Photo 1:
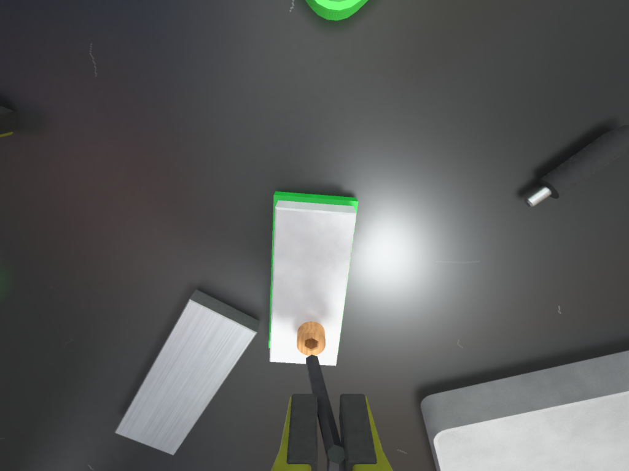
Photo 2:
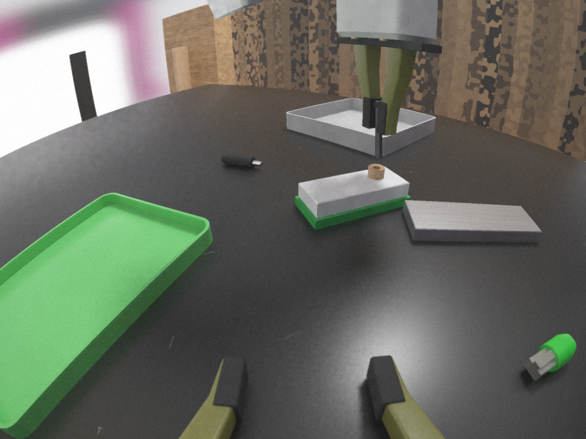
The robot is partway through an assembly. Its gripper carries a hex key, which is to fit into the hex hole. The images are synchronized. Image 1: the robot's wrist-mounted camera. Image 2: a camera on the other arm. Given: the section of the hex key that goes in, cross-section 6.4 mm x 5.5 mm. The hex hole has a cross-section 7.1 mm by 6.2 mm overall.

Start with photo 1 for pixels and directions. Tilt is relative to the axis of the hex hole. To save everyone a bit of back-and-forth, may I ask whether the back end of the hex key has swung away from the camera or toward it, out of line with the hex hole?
Away

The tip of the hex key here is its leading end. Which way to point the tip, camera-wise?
Away from the camera.

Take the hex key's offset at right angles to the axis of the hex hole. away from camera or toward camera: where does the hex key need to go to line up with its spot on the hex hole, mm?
toward camera, 1.4 mm

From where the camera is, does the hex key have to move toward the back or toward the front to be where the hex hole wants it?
front

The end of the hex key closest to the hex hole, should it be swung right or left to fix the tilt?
It should be swung right.
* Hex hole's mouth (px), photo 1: (311, 344)
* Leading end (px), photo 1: (311, 359)
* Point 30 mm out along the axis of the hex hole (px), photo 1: (310, 396)
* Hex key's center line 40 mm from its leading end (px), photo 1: (332, 446)
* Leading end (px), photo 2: (378, 157)
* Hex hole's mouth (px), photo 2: (376, 167)
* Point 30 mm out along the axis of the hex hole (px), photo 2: (379, 133)
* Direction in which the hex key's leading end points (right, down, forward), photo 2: [0.06, 0.93, 0.36]
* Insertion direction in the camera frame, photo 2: [0.02, 0.84, 0.54]
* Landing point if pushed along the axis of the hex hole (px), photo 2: (377, 166)
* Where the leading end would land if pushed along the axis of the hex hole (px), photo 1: (311, 346)
